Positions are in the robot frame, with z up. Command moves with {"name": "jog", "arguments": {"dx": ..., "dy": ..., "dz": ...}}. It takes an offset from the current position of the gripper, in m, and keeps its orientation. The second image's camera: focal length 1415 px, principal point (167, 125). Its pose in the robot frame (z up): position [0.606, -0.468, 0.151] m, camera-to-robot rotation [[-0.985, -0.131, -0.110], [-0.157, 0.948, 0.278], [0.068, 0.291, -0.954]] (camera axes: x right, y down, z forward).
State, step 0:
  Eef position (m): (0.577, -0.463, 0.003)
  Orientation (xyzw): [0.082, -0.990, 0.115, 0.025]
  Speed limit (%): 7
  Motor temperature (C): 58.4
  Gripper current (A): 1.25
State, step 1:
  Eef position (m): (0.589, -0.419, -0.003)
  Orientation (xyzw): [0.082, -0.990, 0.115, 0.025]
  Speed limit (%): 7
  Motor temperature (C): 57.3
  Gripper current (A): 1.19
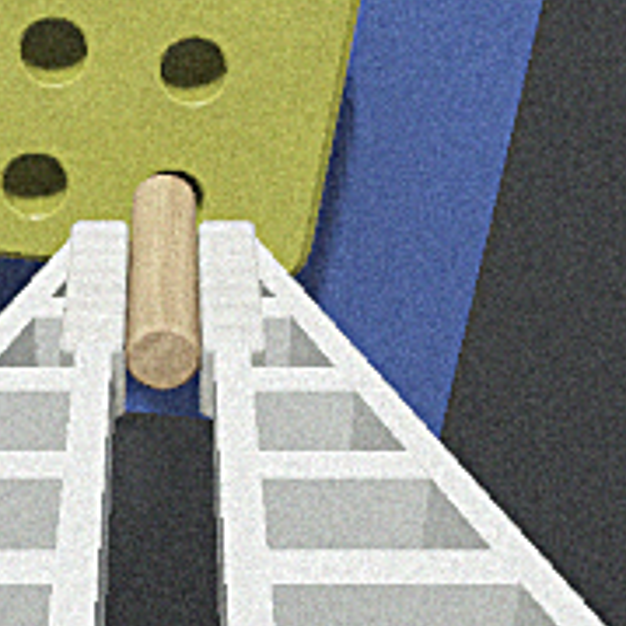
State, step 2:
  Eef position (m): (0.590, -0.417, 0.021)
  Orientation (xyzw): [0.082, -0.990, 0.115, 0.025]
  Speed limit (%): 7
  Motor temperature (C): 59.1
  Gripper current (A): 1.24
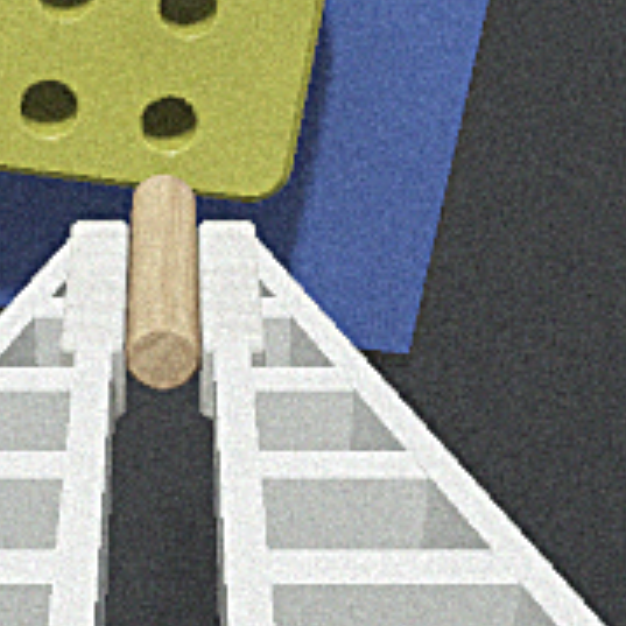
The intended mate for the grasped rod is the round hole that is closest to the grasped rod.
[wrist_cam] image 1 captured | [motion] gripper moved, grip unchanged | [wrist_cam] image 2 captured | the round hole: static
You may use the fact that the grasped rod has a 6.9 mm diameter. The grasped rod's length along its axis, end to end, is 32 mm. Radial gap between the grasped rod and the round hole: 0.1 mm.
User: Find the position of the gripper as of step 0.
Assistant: (0.577, -0.463, 0.003)
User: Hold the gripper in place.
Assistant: {"name": "jog", "arguments": {"dx": 0.000, "dy": 0.000, "dz": 0.000}}
